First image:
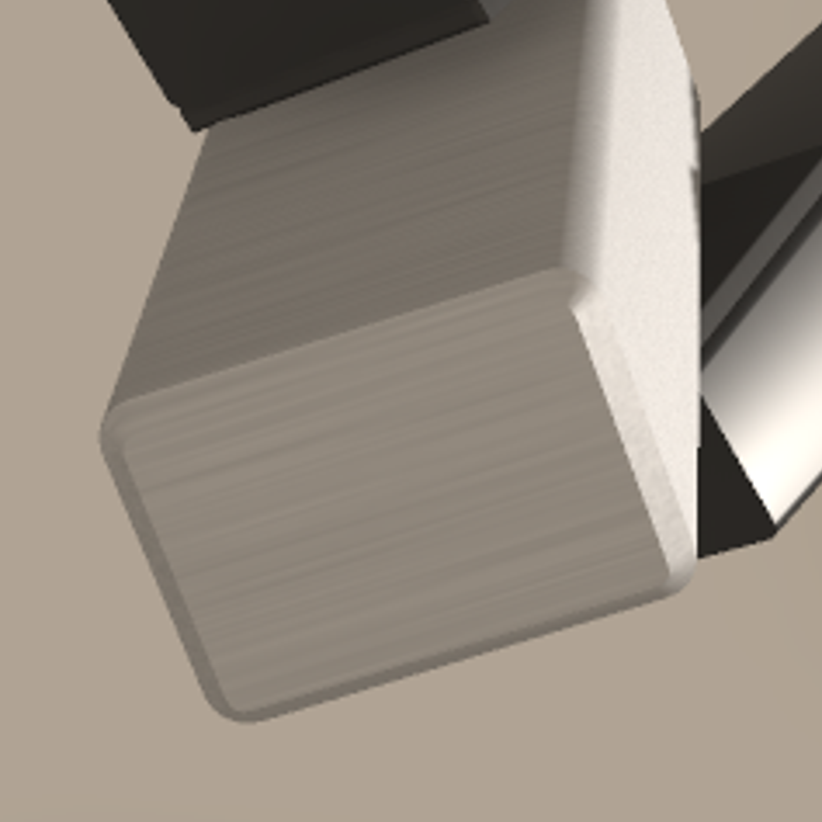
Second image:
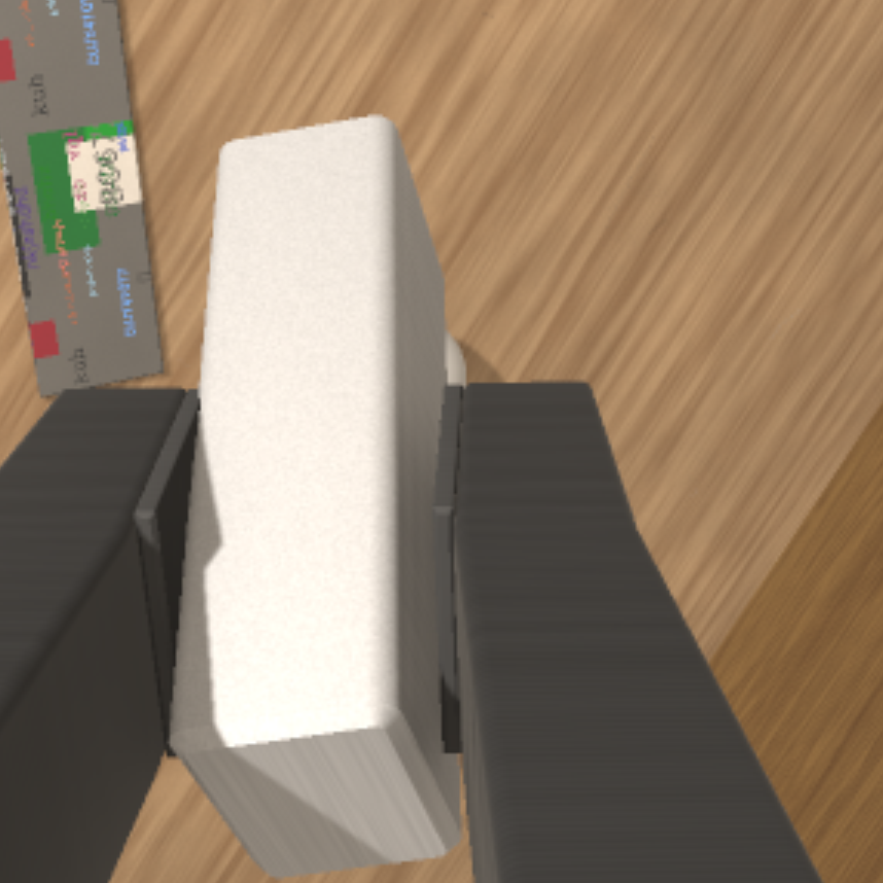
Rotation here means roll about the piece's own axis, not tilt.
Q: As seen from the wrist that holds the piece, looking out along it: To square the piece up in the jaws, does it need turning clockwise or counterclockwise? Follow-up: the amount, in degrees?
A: Clockwise, 10 degrees

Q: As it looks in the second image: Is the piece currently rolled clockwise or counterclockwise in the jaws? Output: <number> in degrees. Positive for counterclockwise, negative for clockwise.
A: 10

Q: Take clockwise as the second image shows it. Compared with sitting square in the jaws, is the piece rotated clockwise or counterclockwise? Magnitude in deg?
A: Counterclockwise, 10 degrees
